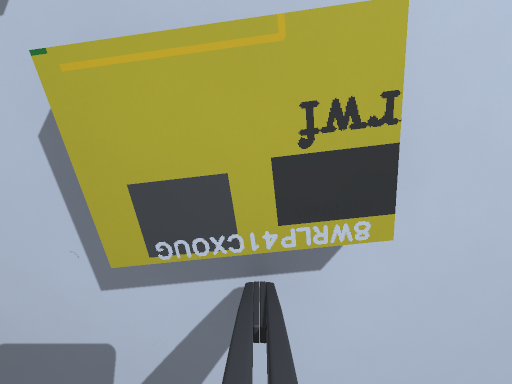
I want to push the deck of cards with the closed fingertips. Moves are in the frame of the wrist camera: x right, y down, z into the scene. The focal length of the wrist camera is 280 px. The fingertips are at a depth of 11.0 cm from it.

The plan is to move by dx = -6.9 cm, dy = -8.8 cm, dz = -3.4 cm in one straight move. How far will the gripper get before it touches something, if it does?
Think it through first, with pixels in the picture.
Path of the gripper's tip: (259, 288) to (5, 4)
Height above the table: 0.4 cm to 0.4 cm
After 2.2 cm, a finger hits the deck of cards at (199, 258).
Answer: About 2.2 cm
